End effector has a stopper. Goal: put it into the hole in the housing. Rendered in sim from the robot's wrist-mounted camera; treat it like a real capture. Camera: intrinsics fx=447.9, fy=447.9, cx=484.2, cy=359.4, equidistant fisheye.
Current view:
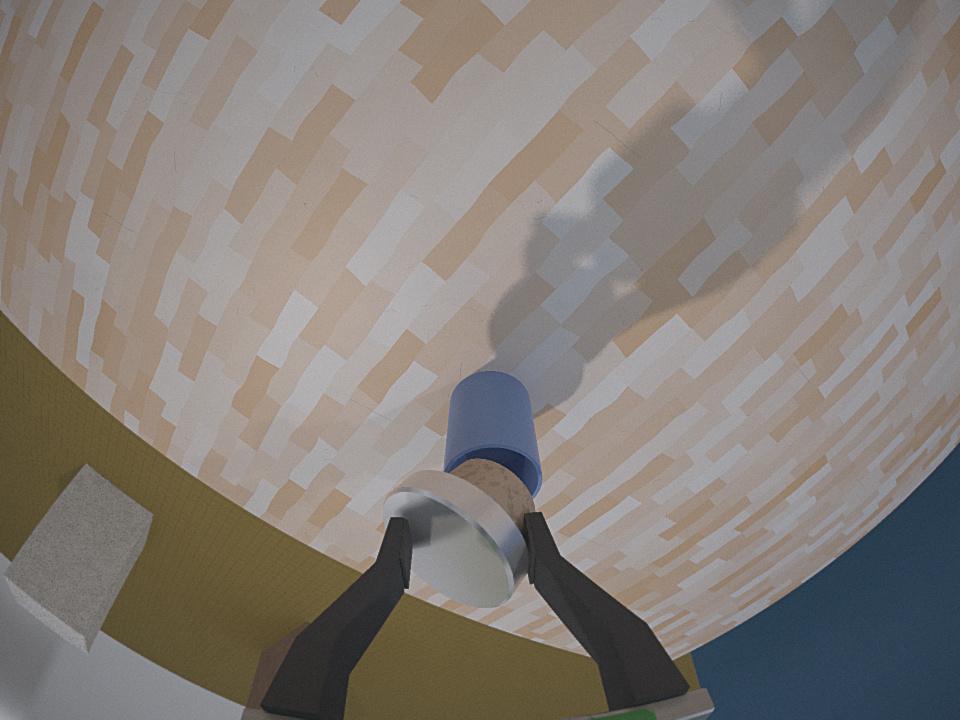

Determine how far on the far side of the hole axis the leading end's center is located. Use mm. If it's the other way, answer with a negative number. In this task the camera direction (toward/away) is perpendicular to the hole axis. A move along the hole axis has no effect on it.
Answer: -9

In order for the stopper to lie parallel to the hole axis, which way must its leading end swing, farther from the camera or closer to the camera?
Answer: Closer

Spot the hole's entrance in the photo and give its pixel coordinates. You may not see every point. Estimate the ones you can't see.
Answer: (492, 482)

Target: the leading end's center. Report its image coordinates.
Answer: (493, 497)

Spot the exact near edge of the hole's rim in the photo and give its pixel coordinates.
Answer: (491, 447)

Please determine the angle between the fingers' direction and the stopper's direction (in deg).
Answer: 36.1 deg

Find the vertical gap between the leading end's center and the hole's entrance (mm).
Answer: 16 mm

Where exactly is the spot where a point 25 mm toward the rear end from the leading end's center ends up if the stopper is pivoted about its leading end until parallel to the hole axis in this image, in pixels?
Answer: (495, 559)

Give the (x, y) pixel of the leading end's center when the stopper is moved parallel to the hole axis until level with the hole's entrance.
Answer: (492, 464)

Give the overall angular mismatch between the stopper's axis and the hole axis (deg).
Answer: 32.8 deg
